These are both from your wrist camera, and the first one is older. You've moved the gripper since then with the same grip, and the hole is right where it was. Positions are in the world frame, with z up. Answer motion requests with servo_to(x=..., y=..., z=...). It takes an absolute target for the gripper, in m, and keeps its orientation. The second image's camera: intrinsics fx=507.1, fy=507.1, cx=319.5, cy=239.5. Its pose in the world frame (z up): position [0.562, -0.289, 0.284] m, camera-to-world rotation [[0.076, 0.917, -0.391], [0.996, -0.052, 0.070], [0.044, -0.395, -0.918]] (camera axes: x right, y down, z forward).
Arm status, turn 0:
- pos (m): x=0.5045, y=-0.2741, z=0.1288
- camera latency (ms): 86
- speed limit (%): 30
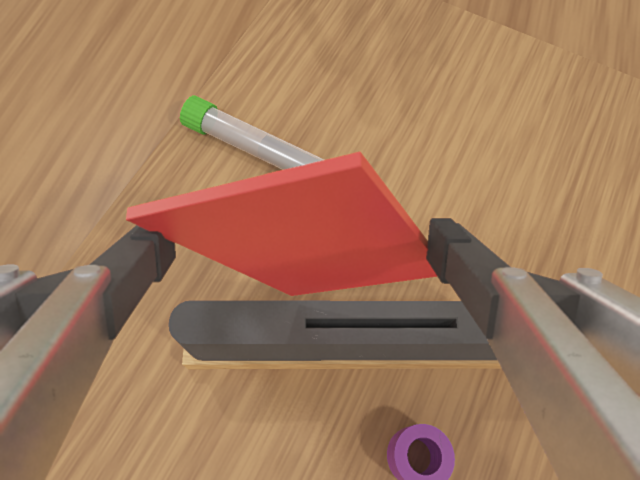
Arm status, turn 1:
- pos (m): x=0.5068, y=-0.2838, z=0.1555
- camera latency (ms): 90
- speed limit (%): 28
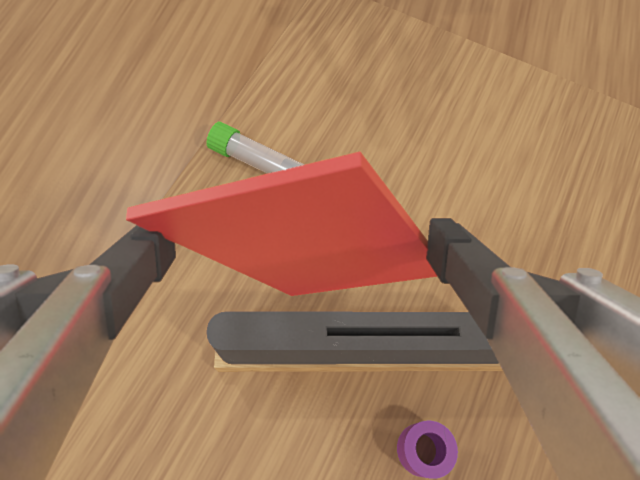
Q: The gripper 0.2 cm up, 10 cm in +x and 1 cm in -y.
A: servo_to(x=0.6068, y=-0.2938, z=0.1575)

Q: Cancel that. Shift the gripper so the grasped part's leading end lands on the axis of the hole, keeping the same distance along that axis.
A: servo_to(x=0.5143, y=-0.2660, z=0.1555)
